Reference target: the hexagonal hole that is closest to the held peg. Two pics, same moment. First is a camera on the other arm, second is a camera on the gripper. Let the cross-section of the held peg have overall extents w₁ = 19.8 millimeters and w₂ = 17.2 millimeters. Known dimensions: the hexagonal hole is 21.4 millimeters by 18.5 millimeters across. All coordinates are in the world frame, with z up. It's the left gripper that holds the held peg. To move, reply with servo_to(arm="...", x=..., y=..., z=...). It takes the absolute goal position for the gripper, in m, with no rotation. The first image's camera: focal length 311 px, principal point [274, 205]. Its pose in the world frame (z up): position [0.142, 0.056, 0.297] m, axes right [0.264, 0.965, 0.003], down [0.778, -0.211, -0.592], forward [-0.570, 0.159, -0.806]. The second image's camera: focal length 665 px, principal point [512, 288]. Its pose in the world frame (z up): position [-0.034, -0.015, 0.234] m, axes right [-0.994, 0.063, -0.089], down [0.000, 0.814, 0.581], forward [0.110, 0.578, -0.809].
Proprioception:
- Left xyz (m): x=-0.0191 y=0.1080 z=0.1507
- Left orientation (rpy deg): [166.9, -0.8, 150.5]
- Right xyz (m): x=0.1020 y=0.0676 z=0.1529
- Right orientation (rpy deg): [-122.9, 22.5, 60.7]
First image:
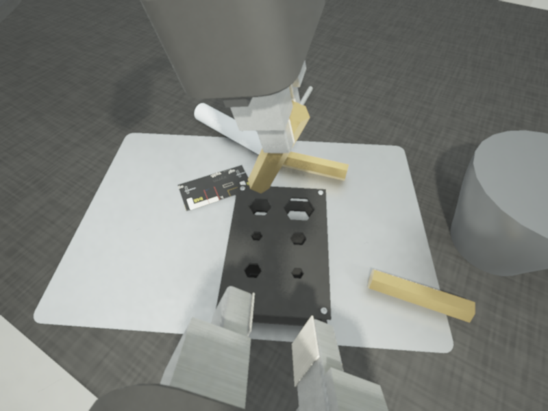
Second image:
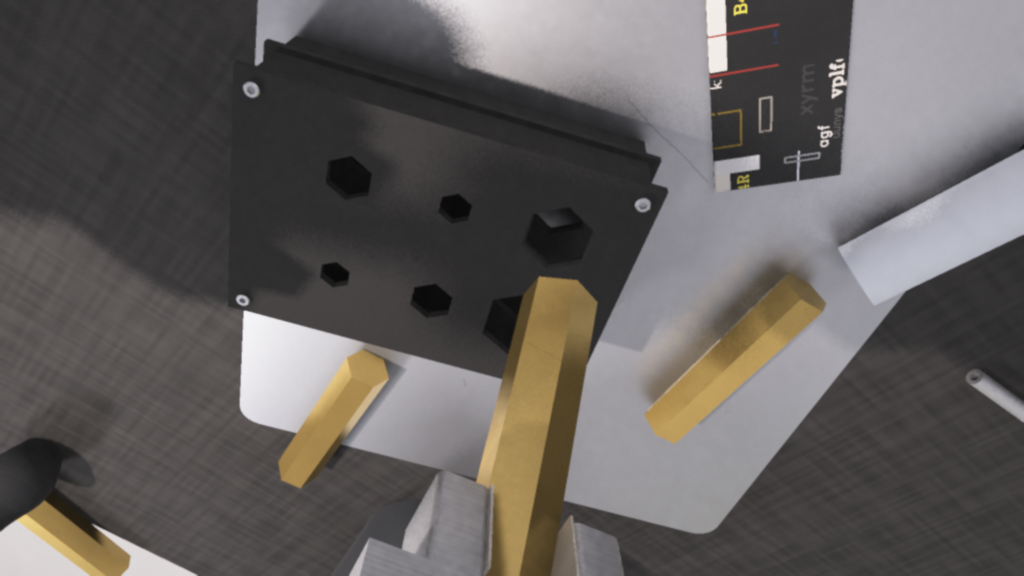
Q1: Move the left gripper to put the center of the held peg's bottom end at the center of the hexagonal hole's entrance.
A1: servo_to(arm="left", x=-0.0176, y=0.1080, z=0.1203)
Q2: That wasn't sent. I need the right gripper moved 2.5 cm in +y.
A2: servo_to(arm="right", x=0.1020, y=0.0926, z=0.1529)
